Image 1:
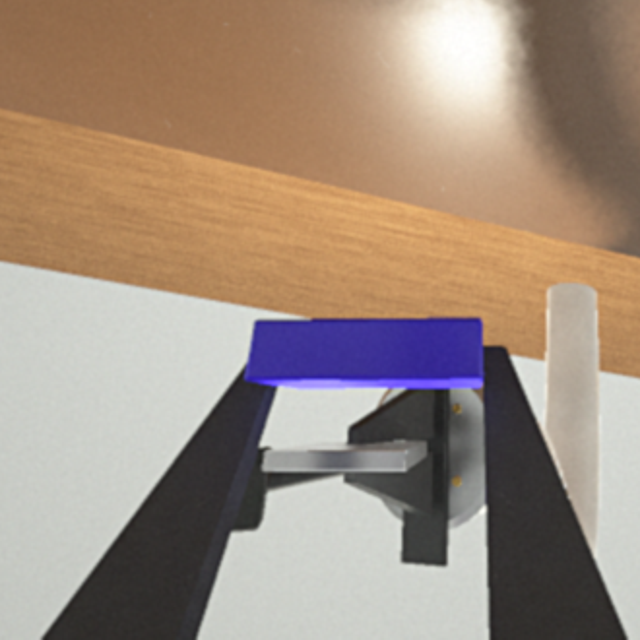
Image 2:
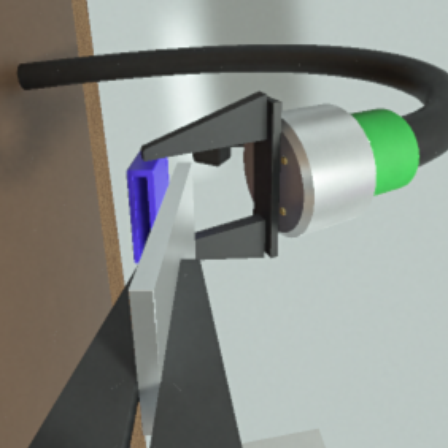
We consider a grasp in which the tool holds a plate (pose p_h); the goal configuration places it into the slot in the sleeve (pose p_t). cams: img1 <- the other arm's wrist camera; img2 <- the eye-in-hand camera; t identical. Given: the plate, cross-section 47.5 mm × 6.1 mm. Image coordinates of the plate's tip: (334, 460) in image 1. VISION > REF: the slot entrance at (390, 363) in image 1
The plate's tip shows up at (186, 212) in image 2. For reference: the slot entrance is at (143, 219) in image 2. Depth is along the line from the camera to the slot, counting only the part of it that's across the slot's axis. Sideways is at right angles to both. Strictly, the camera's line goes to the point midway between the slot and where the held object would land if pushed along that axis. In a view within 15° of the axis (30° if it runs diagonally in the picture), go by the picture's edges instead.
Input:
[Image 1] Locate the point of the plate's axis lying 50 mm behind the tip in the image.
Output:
(364, 452)
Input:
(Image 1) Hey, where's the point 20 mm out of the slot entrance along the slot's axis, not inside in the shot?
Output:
(399, 368)
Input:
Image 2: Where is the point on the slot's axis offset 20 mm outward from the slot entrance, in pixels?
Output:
(133, 241)
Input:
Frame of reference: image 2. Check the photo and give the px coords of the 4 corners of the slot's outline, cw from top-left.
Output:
(133, 176), (146, 176), (152, 258), (140, 258)
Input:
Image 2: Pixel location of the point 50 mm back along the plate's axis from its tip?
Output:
(166, 292)
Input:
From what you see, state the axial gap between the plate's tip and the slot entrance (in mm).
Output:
29.9 mm
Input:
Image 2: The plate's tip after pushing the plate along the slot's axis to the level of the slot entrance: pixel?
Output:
(195, 181)
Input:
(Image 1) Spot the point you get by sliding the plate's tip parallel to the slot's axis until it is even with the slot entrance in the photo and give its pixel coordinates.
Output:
(307, 469)
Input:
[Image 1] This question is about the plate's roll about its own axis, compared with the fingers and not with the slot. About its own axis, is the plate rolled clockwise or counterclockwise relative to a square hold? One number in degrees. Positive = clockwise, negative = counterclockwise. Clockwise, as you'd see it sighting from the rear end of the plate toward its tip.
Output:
0
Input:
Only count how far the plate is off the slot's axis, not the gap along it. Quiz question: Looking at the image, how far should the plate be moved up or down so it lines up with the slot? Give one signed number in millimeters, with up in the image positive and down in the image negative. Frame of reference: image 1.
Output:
+27.9 mm
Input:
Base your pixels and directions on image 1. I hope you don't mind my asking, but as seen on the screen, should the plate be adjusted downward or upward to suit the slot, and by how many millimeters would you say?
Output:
Upward, 27.9 mm
